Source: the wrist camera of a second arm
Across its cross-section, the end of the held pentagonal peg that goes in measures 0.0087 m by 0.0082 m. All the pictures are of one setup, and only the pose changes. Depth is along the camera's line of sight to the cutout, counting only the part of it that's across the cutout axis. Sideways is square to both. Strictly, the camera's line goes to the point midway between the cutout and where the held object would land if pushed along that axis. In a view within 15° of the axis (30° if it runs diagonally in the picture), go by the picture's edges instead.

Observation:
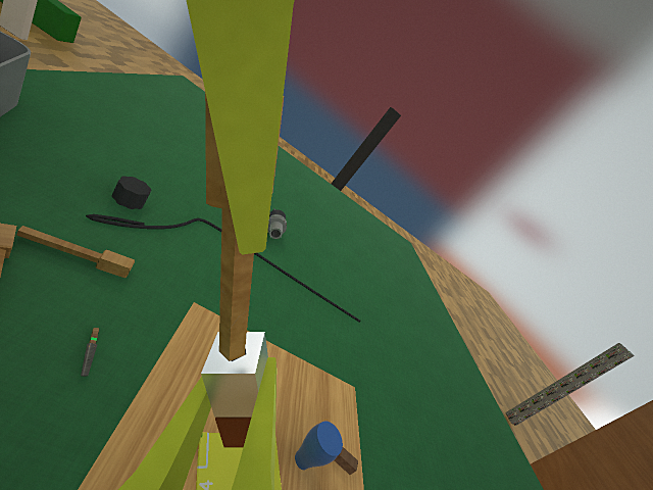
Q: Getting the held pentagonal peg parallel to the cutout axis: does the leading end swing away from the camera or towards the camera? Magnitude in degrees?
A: 7 degrees towards
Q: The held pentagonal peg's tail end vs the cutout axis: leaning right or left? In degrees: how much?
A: 9 degrees right
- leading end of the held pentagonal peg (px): (233, 349)

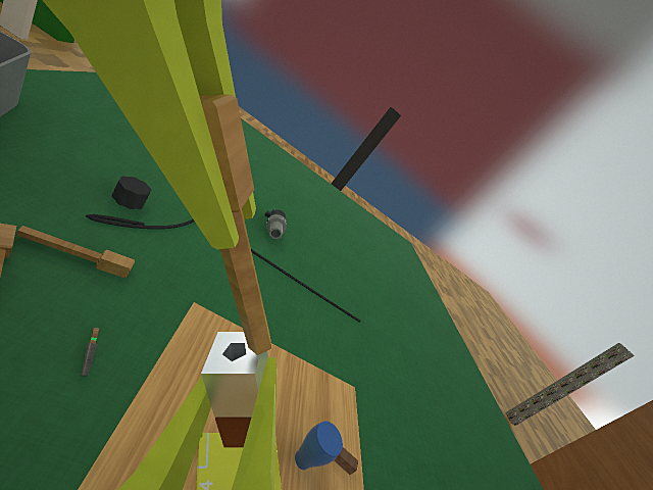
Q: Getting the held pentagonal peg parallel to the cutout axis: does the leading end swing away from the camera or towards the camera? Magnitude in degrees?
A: 1 degree towards
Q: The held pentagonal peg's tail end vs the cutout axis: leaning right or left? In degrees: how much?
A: 4 degrees left
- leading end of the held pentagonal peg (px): (260, 345)

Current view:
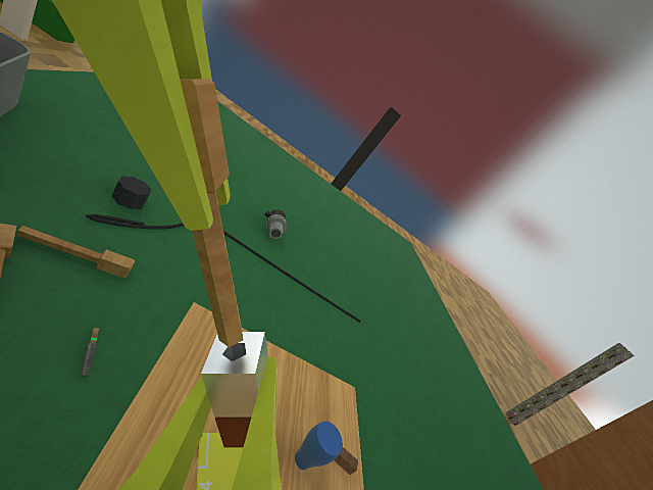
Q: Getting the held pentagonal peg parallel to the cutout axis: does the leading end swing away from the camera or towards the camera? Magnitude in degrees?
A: 0 degrees
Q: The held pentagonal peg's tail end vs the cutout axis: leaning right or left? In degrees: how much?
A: 0 degrees
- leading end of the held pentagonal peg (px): (232, 337)

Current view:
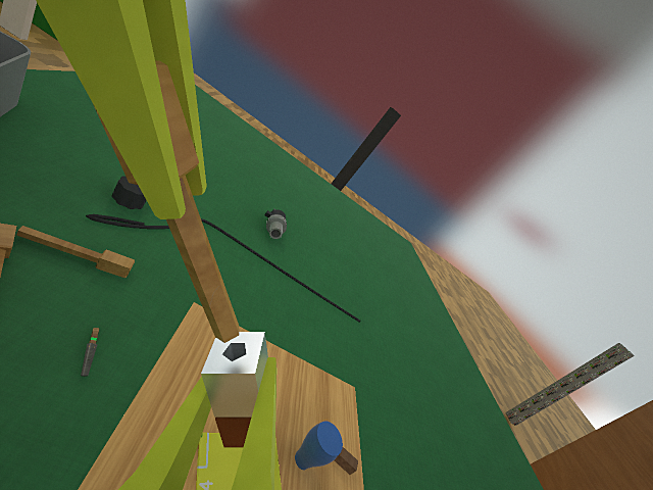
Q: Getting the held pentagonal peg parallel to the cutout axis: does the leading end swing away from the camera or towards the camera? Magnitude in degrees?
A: 3 degrees away
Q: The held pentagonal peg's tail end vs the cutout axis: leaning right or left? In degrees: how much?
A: 6 degrees left
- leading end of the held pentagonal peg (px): (228, 333)

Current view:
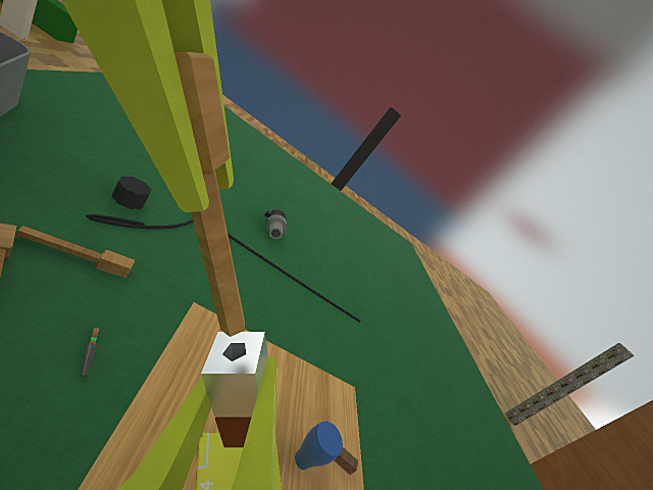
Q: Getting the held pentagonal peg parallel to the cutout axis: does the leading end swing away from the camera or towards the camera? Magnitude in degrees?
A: 0 degrees
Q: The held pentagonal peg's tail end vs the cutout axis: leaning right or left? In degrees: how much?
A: 1 degree left
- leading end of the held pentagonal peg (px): (234, 327)

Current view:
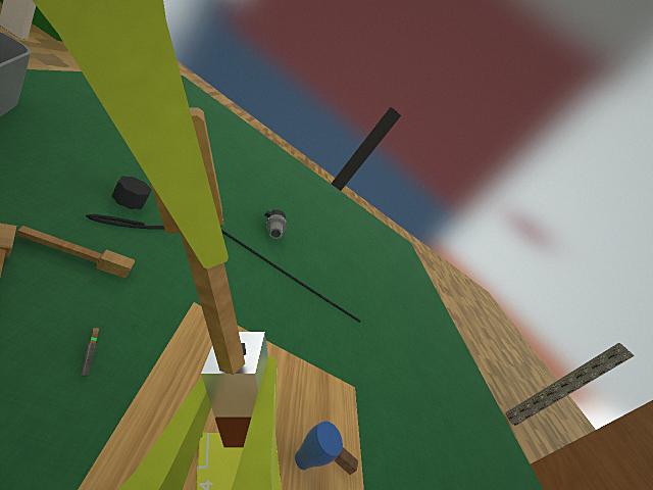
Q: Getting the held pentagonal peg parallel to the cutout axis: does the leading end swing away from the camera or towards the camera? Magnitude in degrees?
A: 2 degrees towards
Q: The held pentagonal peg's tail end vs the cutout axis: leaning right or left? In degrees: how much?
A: 1 degree left
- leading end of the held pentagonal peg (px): (232, 363)

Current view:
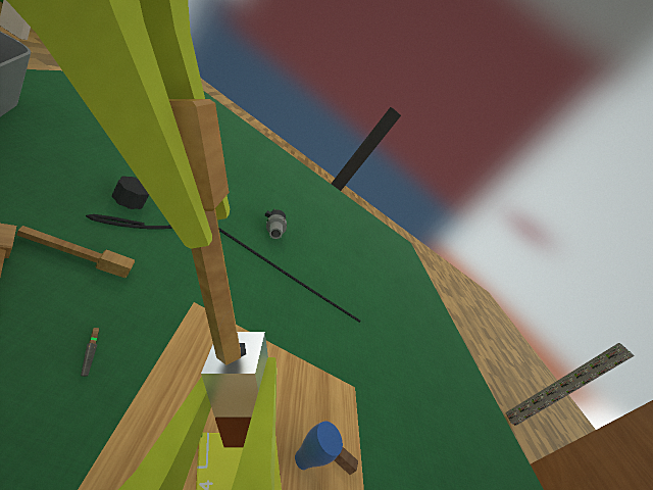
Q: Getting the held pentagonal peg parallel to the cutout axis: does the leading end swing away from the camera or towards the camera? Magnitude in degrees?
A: 2 degrees away
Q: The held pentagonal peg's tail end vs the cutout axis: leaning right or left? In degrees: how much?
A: 1 degree right
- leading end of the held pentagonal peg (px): (229, 354)

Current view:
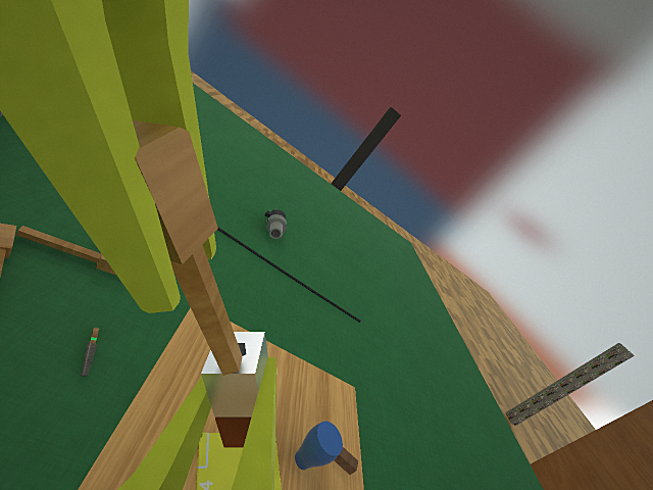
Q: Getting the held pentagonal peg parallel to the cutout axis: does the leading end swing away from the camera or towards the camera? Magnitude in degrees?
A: 10 degrees towards
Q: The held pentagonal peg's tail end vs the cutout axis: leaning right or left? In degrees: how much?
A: 5 degrees left
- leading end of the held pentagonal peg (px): (230, 363)
